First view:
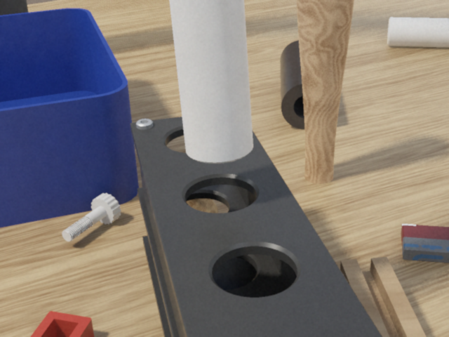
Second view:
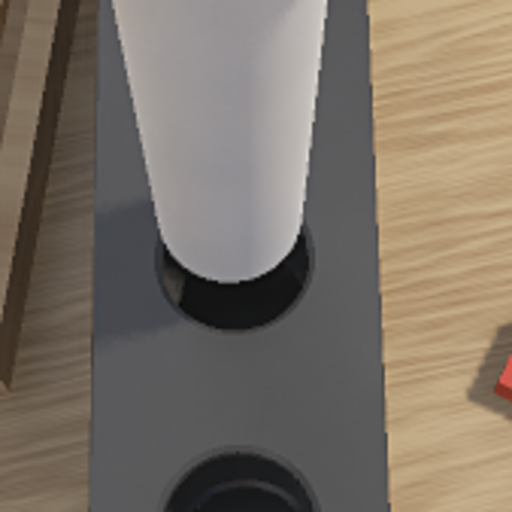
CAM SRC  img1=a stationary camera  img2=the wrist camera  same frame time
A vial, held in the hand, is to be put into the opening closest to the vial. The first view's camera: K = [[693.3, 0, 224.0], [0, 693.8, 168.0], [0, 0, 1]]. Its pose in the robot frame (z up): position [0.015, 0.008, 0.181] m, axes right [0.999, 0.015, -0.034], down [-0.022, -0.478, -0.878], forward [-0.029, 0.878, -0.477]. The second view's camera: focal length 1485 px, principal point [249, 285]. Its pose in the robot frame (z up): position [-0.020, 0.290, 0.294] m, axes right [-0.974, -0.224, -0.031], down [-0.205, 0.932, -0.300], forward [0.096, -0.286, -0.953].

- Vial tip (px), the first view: [219, 150]
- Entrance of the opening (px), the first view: [220, 192]
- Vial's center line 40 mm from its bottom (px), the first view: [209, 32]
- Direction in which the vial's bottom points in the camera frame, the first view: [0.08, 0.90, 0.43]
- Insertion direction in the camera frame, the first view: [0.03, 0.88, 0.48]
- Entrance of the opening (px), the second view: [234, 257]
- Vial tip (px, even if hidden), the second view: [229, 213]
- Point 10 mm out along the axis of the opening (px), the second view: [232, 237]
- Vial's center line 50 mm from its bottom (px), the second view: [224, 93]
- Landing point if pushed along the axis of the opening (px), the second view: [234, 249]
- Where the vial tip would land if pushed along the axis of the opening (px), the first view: [221, 194]
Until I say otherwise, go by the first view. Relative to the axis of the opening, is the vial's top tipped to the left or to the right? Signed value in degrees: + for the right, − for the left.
-2
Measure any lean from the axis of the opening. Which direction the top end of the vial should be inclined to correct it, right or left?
It should be inclined to the right.
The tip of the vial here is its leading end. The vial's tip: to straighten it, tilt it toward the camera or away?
Away, by 3°.
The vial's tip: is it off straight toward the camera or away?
Toward, by 3°.
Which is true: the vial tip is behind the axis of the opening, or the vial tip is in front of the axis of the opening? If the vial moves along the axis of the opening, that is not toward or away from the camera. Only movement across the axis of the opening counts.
In front
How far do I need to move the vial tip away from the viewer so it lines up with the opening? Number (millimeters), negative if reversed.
1.4
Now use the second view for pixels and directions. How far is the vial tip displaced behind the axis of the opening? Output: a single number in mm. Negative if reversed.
1.4
